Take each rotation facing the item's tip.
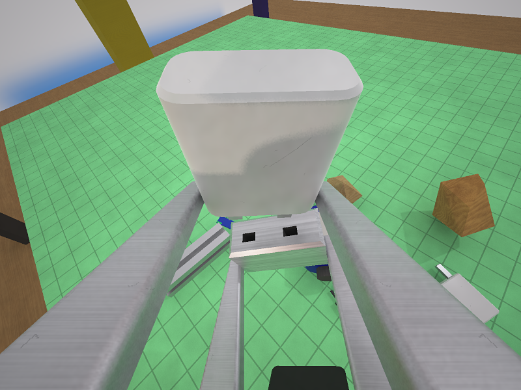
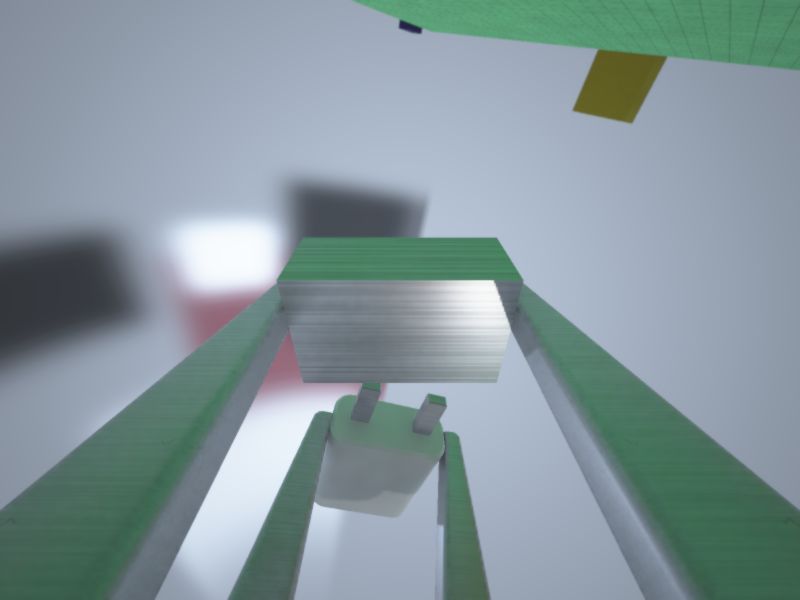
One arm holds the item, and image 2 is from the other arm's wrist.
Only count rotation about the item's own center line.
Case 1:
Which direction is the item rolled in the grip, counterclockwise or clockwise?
Clockwise
